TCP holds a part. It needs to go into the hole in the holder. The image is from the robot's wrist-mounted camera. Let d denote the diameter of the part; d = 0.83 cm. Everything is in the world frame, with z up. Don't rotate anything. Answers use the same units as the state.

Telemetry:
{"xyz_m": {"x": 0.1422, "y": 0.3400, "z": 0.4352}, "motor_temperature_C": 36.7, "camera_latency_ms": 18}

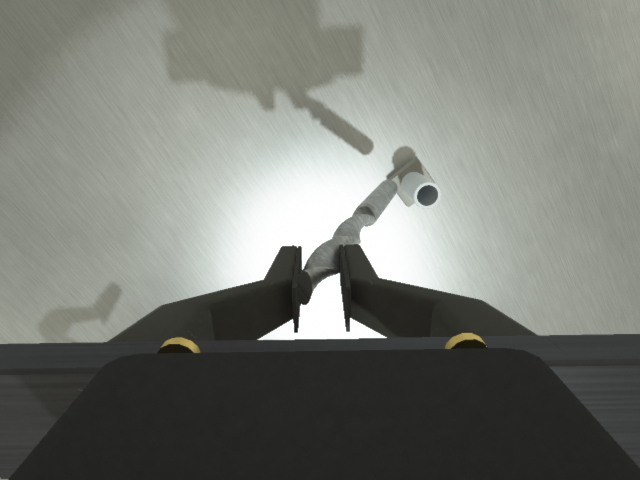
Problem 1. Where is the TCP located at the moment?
{"x": 0.1422, "y": 0.3400, "z": 0.4352}
